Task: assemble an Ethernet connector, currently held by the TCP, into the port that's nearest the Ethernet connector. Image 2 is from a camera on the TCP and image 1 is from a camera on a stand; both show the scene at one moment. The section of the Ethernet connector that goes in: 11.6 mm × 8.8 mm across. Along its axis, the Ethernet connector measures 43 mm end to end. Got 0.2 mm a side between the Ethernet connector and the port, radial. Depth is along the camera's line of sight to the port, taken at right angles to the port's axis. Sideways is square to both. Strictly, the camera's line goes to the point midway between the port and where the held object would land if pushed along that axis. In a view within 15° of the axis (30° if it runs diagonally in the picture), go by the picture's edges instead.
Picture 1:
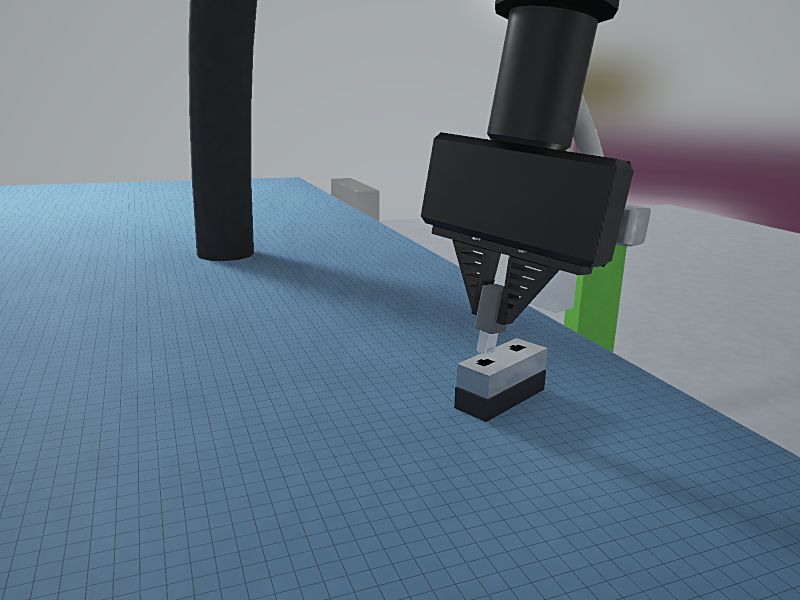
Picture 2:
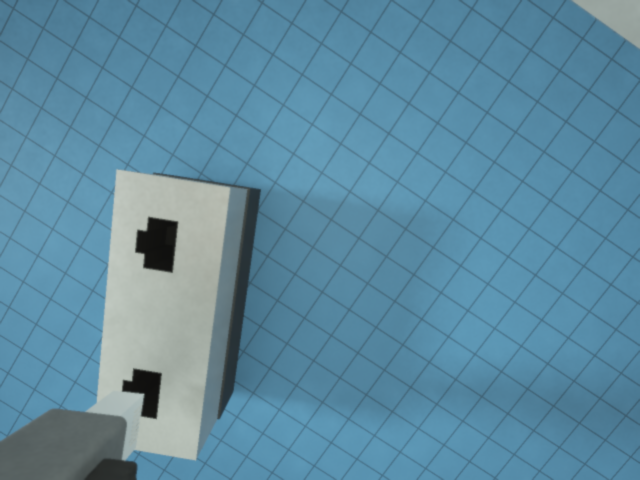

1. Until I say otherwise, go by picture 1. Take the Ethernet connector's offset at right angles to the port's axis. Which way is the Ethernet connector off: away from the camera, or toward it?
toward
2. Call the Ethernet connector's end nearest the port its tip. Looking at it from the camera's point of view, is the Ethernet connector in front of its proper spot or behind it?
front
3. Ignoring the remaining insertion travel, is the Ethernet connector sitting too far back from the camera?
No.
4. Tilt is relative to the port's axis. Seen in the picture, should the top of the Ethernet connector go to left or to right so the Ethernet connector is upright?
left
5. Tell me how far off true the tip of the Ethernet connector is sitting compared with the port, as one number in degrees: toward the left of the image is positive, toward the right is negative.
7°
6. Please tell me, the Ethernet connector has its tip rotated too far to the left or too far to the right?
Too far to the left.
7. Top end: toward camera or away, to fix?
toward
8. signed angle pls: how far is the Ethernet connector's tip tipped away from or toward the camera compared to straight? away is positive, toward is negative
-5°
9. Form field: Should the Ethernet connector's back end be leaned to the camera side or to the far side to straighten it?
The back end should be leaned 5° to the camera side.
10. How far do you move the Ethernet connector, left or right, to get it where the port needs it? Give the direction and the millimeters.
1 mm right
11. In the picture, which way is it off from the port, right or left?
left
